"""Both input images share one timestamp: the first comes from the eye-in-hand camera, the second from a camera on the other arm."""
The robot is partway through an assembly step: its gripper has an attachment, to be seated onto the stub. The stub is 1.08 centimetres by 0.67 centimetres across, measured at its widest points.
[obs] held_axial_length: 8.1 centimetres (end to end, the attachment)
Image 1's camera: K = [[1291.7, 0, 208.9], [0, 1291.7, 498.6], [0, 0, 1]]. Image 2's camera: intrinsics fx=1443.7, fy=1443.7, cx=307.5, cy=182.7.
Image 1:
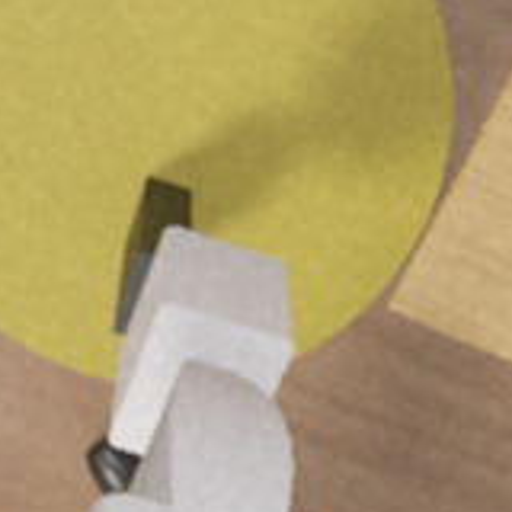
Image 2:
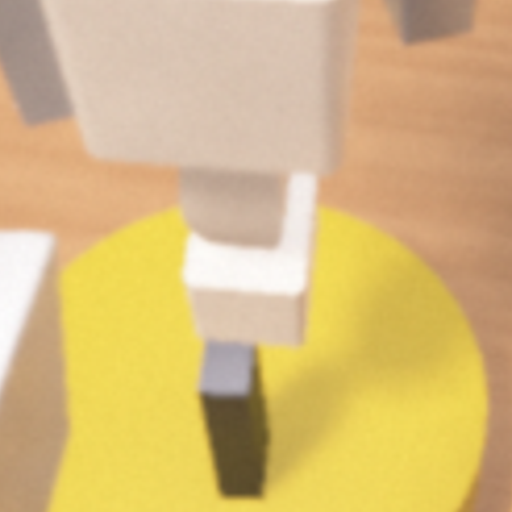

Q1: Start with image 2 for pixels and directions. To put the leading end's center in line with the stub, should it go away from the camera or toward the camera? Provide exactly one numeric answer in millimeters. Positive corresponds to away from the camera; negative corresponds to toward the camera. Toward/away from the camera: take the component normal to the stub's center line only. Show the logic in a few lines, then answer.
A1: Image 2: leading end at (258, 279), stub at (226, 357)
Image 1: leading end at (200, 311), stub at (151, 301)
Let g be the gap along the axis, d the offset away from image 2's camera, and s the offset to the right in image 2
s ≈ 5.6 mm
In image 2 it looks 9.1 mm out along the axis: 0.52 g + 0.85 d - 0.02 s = 9.1
In image 1 it looks 0.7 mm out along the axis: 0.37 g - 0.93 d = 0.7
Solving: g = 11.5 mm, d = 3.8 mm
Answer: -3.8
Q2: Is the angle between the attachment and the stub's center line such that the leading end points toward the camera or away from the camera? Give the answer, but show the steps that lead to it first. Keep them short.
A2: If it were straight, the attachment would be seen about 34° from end-on
It's seen about 26° from end-on
Its back end leans 34 - 26 = 8° toward the camera, so its leading end points away from the camera
Answer: Away
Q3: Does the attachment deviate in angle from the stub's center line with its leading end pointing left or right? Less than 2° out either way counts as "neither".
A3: neither
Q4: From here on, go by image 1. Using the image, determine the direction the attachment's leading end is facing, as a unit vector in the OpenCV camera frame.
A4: [0.00, -0.62, 0.78]
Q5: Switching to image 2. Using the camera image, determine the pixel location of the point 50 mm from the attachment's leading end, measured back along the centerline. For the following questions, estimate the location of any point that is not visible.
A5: (233, 61)
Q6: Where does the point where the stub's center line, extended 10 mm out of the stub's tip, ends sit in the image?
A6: (220, 317)
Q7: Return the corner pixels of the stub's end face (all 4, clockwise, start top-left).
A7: (207, 322), (255, 324), (247, 394), (197, 391)
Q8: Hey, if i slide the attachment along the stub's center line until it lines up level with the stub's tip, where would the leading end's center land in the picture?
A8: (264, 327)
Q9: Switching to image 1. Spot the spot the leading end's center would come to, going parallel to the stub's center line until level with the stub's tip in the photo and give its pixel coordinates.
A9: (200, 275)
